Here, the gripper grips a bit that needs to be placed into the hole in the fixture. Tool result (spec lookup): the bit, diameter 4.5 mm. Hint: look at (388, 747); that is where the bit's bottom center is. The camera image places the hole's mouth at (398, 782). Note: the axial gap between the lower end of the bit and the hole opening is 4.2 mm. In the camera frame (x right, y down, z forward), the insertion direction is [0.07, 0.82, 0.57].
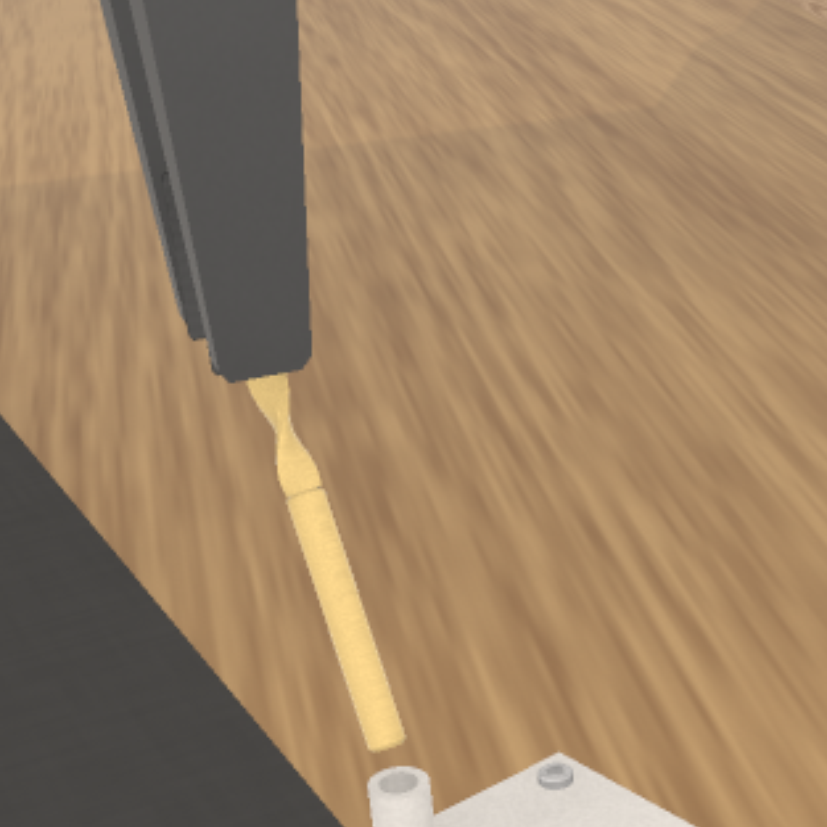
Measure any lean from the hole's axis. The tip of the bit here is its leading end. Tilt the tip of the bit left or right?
Left
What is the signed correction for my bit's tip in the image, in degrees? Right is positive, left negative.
-11°
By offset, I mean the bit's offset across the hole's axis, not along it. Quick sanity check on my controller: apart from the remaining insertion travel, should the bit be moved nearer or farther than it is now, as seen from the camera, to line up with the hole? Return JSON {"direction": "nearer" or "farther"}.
{"direction": "nearer"}
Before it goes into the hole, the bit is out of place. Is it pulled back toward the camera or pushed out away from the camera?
Pushed out
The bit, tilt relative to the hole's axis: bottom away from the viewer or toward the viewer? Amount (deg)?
Toward, 28°
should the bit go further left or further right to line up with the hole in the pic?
further right
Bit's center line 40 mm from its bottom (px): (276, 409)
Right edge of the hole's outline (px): (418, 780)
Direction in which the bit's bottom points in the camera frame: [0.31, 0.94, 0.13]
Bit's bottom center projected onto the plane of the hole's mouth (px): (392, 778)
